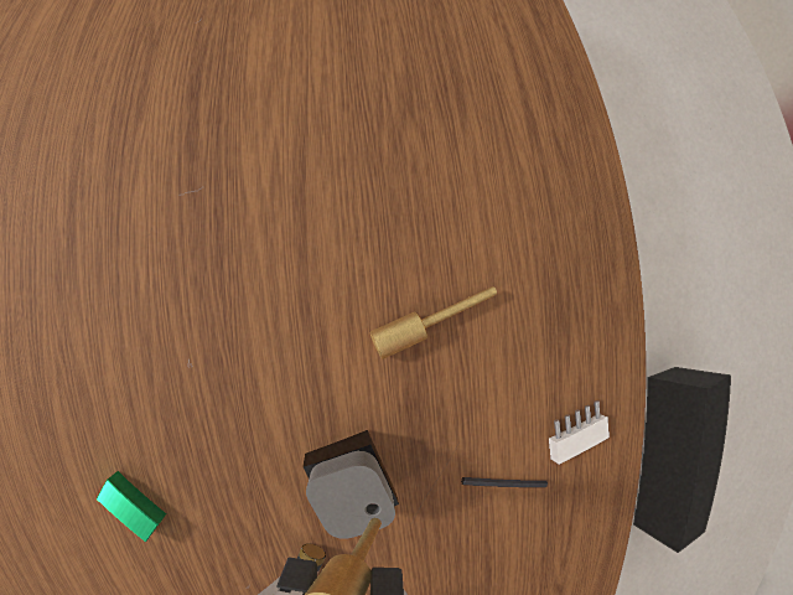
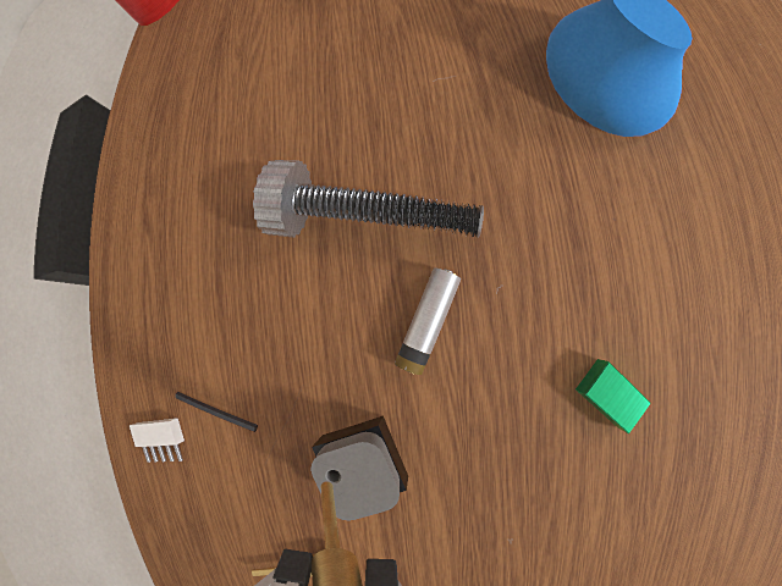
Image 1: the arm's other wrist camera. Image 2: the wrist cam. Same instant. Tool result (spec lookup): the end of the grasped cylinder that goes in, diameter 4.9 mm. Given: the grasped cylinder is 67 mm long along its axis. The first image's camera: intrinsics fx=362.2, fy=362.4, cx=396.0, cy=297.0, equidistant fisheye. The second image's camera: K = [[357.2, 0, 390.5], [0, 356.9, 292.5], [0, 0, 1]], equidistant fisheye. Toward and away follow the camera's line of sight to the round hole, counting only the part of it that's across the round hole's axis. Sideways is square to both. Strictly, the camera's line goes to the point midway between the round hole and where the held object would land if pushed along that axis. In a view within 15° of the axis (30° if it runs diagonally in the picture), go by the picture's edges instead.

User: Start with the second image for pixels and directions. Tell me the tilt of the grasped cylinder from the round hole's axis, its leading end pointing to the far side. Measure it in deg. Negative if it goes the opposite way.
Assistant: -5

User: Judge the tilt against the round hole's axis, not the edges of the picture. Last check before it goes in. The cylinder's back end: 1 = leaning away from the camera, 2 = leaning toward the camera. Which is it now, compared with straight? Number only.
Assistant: 1

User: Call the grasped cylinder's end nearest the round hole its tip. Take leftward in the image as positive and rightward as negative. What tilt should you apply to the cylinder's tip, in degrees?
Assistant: -17°

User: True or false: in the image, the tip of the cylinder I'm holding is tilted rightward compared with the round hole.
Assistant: False
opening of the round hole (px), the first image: [372, 509]
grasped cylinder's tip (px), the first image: [375, 522]
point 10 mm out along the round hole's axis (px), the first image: [373, 522]
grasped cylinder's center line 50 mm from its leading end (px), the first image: [342, 583]
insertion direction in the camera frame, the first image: [-0.09, 0.00, 1.00]
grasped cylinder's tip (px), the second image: [326, 486]
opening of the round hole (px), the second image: [333, 476]
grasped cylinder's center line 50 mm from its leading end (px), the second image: [336, 578]
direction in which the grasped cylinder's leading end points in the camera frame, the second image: [-0.20, -0.11, 0.97]
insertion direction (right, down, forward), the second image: [0.03, 0.10, 0.99]
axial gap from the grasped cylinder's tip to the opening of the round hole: 10.6 mm
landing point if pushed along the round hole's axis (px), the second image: [331, 476]
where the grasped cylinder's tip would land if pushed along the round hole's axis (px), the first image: [374, 509]

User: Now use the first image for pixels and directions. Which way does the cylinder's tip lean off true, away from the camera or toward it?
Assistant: Away
